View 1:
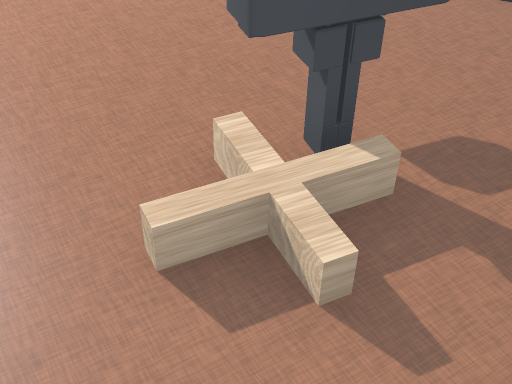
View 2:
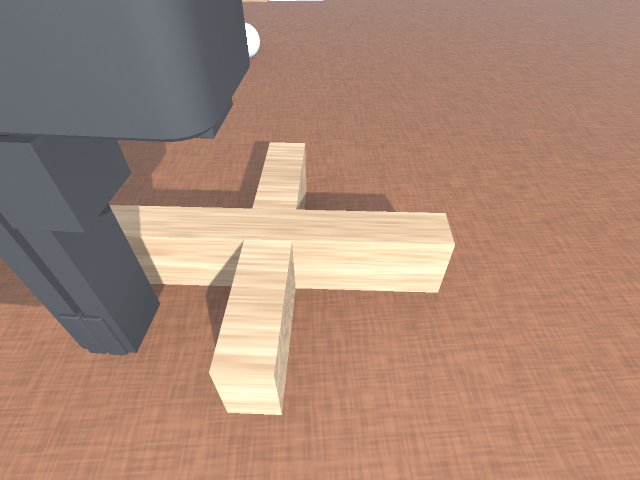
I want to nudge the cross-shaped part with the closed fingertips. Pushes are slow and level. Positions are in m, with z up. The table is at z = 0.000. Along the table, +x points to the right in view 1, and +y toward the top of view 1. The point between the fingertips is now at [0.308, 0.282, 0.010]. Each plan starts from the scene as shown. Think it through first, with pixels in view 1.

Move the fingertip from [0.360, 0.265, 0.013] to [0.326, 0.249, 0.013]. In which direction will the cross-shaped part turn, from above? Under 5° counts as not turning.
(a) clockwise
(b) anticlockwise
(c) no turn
Center of mass: [276, 198]
Path: [413, 158] to [361, 174]
Looking along the push, its line passes 0.001 m right of the center of mass.
That leaves almost no lever to turn it.
Answer: c

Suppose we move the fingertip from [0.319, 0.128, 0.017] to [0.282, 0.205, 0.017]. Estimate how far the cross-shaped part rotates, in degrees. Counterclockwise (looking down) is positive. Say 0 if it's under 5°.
Center of mass: [276, 198]
Path: [379, 334] to [290, 218]
Looking along the push, its line passes 0.001 m left of the center of mass.
That leaves almost no lever to turn it.
Answer: 0

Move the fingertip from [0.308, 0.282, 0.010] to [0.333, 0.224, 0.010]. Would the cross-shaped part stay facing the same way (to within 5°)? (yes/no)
Center of mass: [276, 198]
Path: [326, 145] to [378, 206]
Looking along the push, its line passes 0.054 m left of the center of mass.
Pushing on the left turns it clockwise.
Answer: no

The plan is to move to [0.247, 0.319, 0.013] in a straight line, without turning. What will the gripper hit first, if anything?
Path of the gripper's tip: [326, 145] to [232, 108]
Height above the table: 0.010 m to 0.013 m
Nothing is in the way.
Answer: Nothing

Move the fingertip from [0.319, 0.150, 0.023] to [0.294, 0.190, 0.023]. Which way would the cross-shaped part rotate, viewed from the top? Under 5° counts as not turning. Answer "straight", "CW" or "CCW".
Center of mass: [276, 198]
Path: [374, 289] to [316, 230]
Looking along the push, its line passes 0.001 m left of the center of mass.
That leaves almost no lever to turn it.
Answer: straight

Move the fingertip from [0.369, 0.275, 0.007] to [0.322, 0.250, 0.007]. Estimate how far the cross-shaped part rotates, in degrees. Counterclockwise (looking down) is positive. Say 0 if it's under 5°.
Center of mass: [276, 198]
Path: [422, 157] to [354, 181]
Looking along the push, its line passes 0.001 m right of the center of mass.
That leaves almost no lever to turn it.
Answer: 0

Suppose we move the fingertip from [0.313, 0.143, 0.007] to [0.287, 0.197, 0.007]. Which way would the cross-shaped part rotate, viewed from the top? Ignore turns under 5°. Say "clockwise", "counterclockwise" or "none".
Center of mass: [276, 198]
Path: [360, 322] to [300, 242]
The line of the push goes through the center of mass.
That leaves almost no lever to turn it.
Answer: none

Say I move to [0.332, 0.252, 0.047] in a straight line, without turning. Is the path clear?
Path of the gripper's tip: [326, 145] to [378, 124]
Height above the table: 0.010 m to 0.047 m
After 0.024 m, a finger hits the cross-shaped part at [368, 138].
Answer: No.
